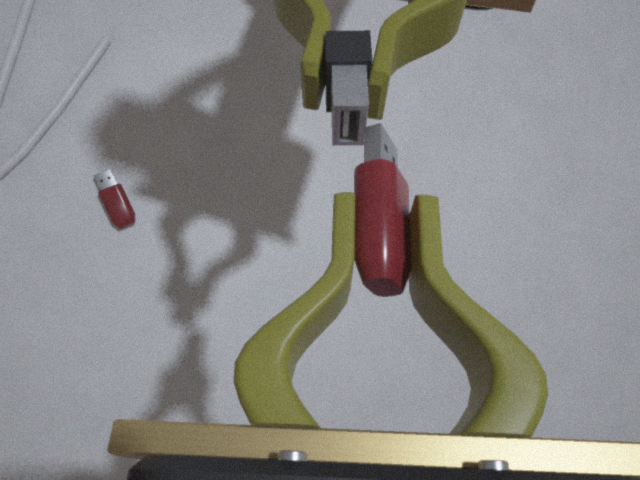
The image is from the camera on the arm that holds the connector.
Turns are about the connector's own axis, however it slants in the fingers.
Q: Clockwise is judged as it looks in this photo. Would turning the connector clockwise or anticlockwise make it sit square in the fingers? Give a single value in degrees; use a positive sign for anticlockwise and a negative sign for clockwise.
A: -27
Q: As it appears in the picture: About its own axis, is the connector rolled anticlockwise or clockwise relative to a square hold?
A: anticlockwise
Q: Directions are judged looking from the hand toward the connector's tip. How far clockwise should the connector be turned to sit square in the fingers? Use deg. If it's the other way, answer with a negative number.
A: 27
